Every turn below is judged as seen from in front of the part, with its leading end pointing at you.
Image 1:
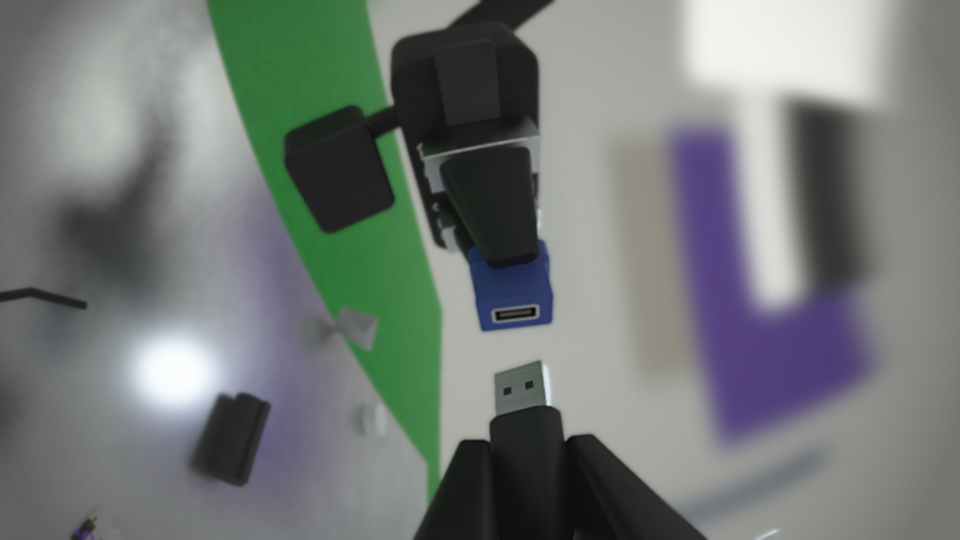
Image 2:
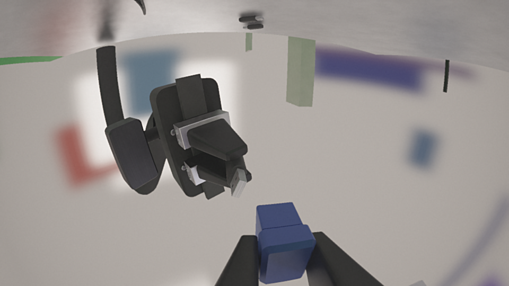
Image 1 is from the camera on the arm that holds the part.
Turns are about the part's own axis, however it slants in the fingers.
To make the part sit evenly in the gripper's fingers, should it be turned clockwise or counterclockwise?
counterclockwise

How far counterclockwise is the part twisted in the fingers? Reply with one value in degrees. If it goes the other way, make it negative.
-30.5
